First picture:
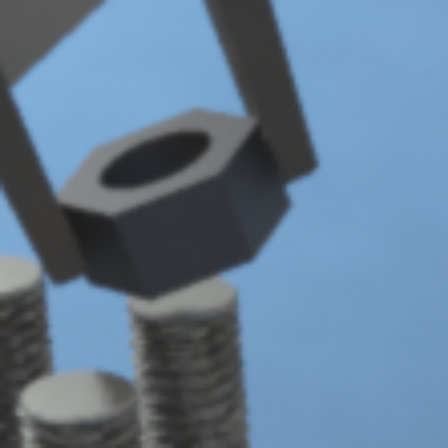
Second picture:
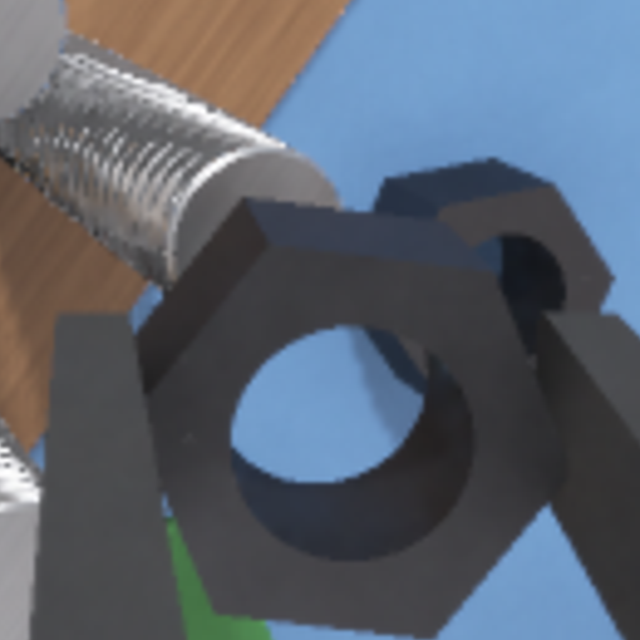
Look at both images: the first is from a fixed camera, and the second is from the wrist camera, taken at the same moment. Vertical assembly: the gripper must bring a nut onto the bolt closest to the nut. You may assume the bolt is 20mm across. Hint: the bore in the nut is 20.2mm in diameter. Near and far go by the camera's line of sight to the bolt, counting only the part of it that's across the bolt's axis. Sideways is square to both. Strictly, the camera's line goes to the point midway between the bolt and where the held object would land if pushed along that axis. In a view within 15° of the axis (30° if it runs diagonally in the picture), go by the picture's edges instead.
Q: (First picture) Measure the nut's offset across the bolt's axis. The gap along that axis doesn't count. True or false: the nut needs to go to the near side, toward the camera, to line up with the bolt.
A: False
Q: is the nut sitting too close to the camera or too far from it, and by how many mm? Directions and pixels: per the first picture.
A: too close to the camera, 9.0 mm
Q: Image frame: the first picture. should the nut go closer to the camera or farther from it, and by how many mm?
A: farther from the camera, 9.0 mm
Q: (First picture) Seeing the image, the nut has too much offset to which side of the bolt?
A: The right
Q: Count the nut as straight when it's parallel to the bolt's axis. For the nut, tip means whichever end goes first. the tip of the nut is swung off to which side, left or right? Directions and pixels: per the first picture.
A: right
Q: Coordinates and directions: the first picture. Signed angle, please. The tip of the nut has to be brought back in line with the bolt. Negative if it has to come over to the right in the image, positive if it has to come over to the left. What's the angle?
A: 16°
